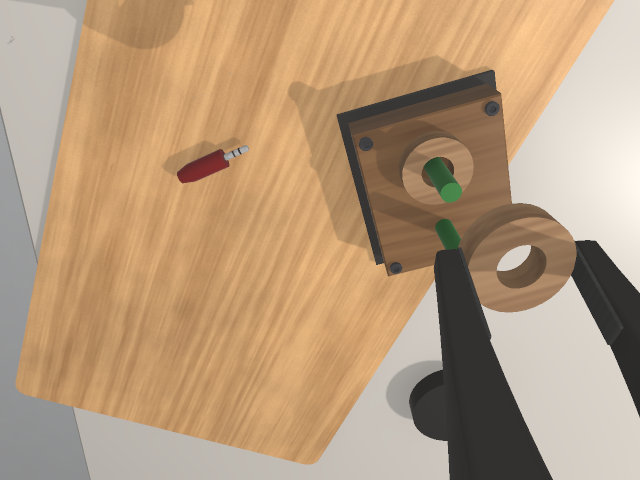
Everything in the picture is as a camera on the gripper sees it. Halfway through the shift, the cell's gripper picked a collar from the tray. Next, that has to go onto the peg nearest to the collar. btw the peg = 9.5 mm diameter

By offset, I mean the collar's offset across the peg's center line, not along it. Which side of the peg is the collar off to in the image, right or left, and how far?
Right, 2 mm
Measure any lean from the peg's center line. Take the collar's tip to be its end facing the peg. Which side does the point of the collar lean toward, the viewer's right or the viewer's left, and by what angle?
The viewer's left, 2.4°
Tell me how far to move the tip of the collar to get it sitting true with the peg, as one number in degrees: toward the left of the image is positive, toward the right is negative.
-2.4°
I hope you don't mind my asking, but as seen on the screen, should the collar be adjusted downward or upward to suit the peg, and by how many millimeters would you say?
Downward, 5 mm
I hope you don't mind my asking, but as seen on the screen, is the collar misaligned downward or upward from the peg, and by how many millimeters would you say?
Upward, 5 mm
